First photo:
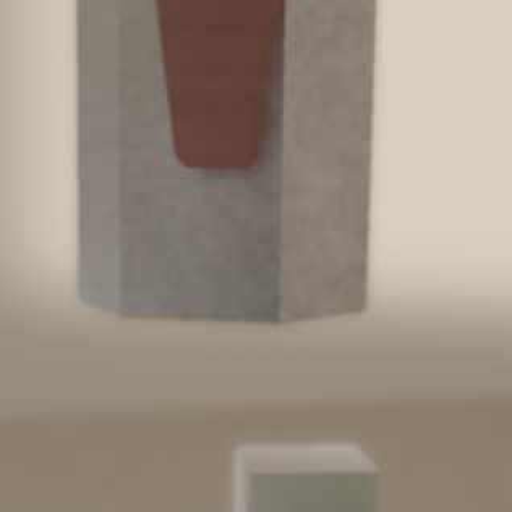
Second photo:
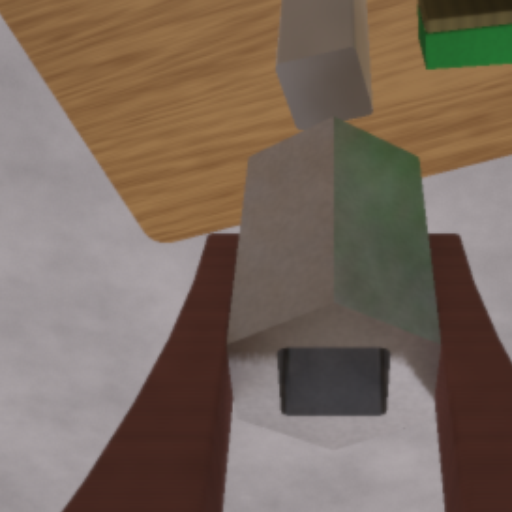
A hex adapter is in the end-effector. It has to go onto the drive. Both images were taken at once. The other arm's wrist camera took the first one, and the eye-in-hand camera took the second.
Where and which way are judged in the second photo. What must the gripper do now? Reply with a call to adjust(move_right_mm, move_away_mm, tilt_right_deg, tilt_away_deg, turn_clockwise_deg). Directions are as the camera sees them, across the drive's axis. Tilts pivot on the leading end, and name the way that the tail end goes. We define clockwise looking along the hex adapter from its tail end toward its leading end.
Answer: adjust(-1.4, -8.3, 0, 0, -15)
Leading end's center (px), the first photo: (220, 307)
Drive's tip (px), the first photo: (304, 458)
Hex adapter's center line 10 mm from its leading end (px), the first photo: (222, 202)
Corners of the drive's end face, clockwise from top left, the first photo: (233, 445), (355, 444), (381, 471), (248, 473)
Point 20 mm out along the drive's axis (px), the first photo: (309, 255)
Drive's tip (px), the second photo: (325, 90)
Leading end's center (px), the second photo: (333, 193)
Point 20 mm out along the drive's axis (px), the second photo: (323, 171)
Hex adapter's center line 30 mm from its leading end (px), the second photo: (333, 350)
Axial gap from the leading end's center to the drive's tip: 14.8 mm
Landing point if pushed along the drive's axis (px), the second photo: (333, 134)
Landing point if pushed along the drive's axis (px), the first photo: (218, 457)
